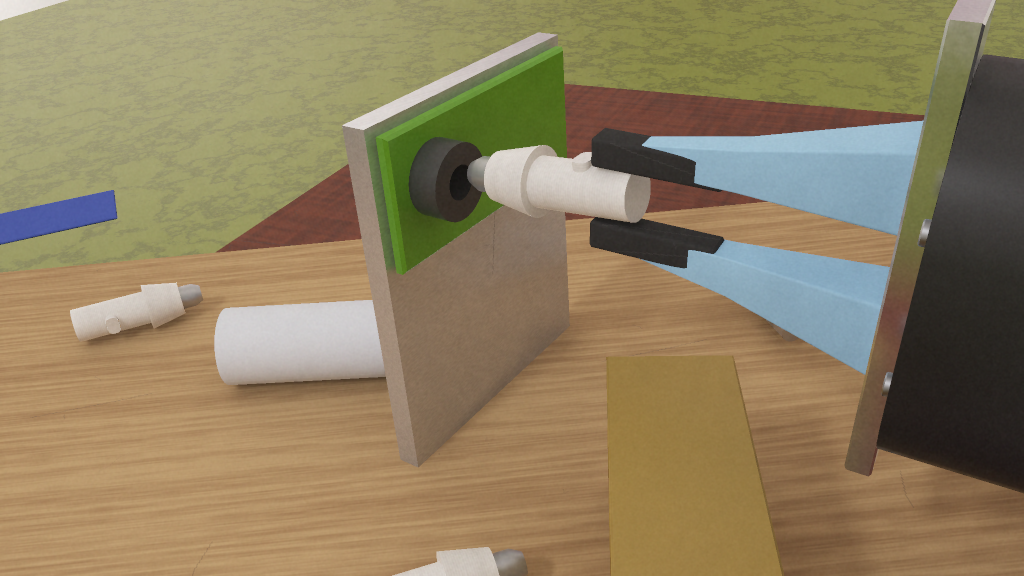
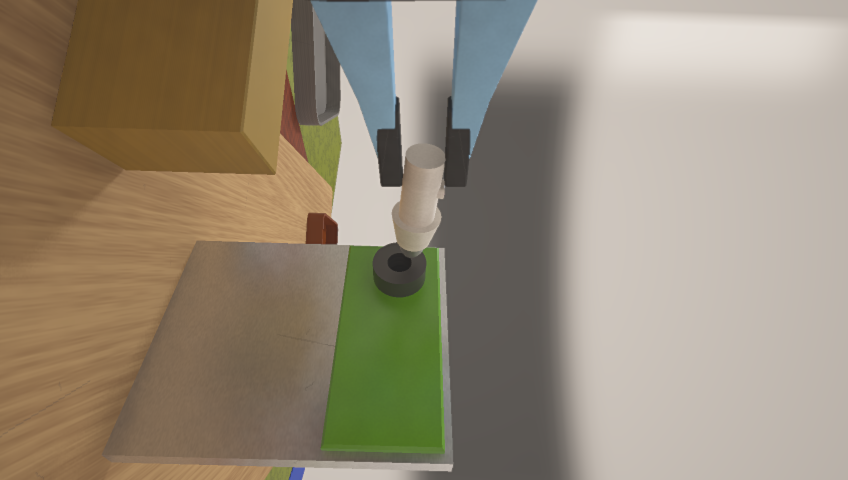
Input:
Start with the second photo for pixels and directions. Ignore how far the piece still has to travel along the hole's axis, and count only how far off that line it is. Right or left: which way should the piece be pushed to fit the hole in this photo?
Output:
It should be pushed to the left.
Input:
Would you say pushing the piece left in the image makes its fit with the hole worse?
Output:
No
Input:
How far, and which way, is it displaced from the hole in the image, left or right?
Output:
4.4 mm right
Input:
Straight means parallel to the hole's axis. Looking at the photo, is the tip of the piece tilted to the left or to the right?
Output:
To the left.
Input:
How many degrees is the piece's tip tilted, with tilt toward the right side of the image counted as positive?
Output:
-4°
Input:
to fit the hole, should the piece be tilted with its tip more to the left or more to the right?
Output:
right
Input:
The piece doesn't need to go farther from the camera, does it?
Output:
No, it doesn't.
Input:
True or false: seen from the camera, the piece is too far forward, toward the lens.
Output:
False
